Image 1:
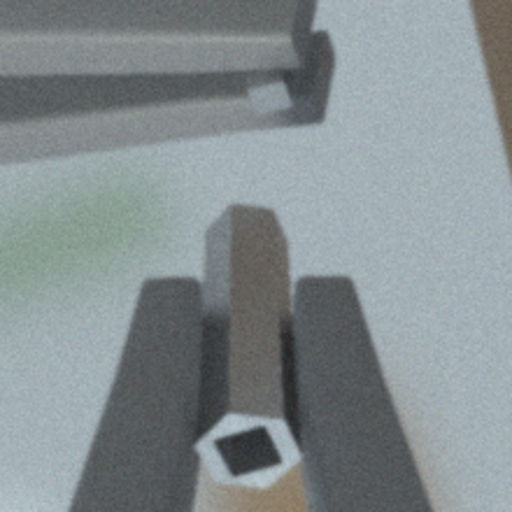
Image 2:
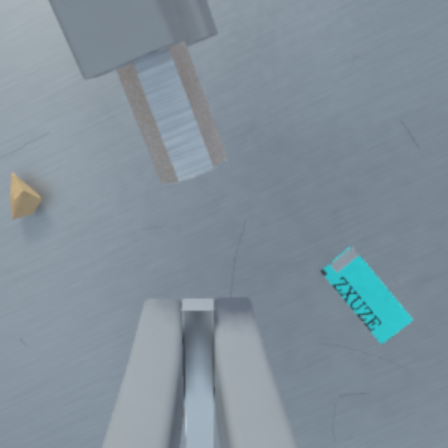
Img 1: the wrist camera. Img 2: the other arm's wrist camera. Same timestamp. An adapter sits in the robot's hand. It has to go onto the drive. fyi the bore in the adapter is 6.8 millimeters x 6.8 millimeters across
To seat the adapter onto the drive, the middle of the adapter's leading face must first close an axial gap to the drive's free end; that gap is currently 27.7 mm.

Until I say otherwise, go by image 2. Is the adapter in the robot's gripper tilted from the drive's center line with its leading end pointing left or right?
right
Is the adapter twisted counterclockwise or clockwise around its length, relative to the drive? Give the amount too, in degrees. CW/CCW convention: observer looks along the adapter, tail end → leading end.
3.8 deg counterclockwise
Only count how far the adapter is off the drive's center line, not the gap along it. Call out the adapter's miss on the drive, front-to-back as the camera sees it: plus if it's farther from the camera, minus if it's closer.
-5.5 mm
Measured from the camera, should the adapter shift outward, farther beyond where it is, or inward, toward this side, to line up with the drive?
Outward
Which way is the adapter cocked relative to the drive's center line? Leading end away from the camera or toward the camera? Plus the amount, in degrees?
3.6 deg toward
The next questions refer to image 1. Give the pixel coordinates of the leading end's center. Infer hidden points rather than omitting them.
(246, 235)
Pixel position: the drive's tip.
(270, 98)
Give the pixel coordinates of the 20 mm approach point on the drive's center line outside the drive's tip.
(277, 189)
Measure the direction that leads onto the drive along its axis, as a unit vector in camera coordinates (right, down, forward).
[-0.06, -0.80, 0.60]
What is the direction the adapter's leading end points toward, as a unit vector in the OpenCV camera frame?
[-0.02, -0.54, 0.84]
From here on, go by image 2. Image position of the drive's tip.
(197, 304)
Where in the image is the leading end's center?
(195, 173)
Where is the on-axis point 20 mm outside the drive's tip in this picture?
(196, 207)
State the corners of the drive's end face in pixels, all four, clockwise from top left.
(182, 299), (213, 298), (214, 310), (181, 310)
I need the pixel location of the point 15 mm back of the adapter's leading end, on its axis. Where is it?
(164, 93)
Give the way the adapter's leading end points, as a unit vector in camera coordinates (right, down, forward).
[0.36, 0.91, 0.22]
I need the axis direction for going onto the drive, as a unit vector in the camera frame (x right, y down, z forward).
[0.02, 0.95, 0.30]
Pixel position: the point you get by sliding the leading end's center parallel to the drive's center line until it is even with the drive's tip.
(197, 314)
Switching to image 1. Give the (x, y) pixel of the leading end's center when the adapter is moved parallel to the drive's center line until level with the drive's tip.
(239, 105)
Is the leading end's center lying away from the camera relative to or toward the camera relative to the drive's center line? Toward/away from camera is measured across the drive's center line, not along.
away
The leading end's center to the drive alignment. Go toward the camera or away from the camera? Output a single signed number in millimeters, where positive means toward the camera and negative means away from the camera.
1.2
